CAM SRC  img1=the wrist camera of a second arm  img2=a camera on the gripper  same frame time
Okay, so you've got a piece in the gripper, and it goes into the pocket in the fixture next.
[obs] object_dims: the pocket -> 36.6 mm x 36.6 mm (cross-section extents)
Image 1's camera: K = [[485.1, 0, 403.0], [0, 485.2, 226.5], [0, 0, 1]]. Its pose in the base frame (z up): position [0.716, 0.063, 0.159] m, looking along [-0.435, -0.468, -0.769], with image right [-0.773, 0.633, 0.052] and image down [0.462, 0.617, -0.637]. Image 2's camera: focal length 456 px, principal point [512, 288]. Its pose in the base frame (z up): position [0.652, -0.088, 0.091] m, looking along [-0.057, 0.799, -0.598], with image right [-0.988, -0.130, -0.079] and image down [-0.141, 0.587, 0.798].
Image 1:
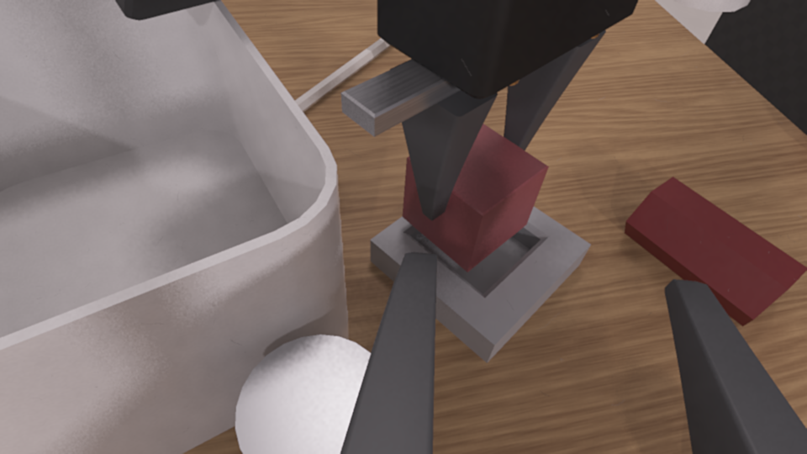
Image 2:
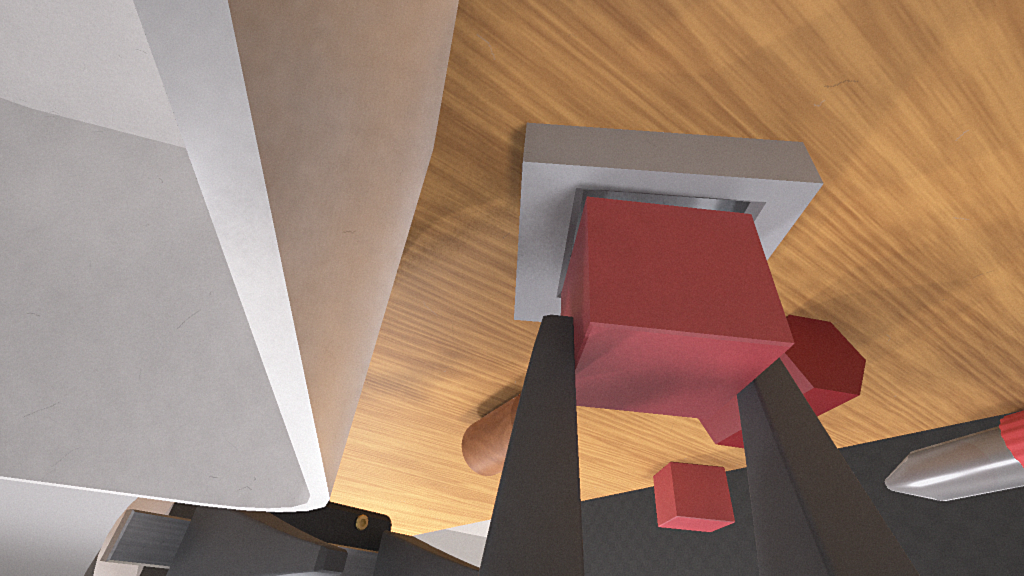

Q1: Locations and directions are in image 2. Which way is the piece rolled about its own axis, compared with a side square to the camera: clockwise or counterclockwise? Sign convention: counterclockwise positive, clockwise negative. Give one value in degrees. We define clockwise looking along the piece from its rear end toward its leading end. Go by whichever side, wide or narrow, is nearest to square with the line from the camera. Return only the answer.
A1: -21
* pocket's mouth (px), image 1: [476, 234]
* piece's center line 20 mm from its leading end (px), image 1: [472, 184]
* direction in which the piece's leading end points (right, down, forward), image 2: [0.08, -0.80, 0.60]
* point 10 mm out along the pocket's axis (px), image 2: [650, 288]
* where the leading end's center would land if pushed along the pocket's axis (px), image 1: [462, 229]
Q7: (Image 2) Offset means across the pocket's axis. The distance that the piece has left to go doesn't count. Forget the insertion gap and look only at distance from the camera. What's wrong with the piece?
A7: Too close to the camera.
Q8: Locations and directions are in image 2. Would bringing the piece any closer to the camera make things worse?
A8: Yes
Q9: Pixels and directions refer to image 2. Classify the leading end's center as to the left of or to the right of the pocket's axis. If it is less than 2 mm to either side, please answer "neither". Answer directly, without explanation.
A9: neither
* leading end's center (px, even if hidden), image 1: [464, 221]
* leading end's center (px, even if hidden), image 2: [644, 257]
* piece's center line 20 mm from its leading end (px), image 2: [653, 330]
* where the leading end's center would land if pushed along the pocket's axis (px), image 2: [642, 241]
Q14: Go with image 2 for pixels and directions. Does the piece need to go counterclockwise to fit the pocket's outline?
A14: Yes
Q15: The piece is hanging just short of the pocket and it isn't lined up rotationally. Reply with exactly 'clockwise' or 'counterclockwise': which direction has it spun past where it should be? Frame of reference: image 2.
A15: clockwise
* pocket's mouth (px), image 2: [645, 256]
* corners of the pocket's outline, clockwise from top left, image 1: [410, 232], [470, 186], [542, 236], [484, 291]
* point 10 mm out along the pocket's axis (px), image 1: [481, 217]
